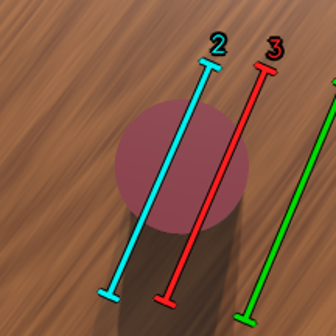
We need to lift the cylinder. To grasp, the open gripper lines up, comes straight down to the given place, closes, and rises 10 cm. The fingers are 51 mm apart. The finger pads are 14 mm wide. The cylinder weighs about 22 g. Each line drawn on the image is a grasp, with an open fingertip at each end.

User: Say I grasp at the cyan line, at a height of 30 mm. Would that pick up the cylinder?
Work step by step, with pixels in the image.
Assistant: Open fingertips: (108, 295) and (210, 64)
Way in: clear.
The fingers overlap it by 21 mm from their tips.
Width at the pads: 24 mm
Once gripped, the pads press on it head-on.
Weight: about 22 g
Center of mass: (186, 171), 4 mm horizontally from the middle of where it's gripped
The pads can hold that.
Answer: Yes
